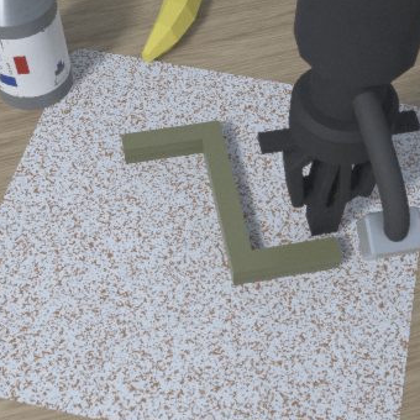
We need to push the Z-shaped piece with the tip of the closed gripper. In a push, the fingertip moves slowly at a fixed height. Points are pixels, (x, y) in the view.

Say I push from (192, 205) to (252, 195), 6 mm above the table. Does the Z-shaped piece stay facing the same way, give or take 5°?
Yes.
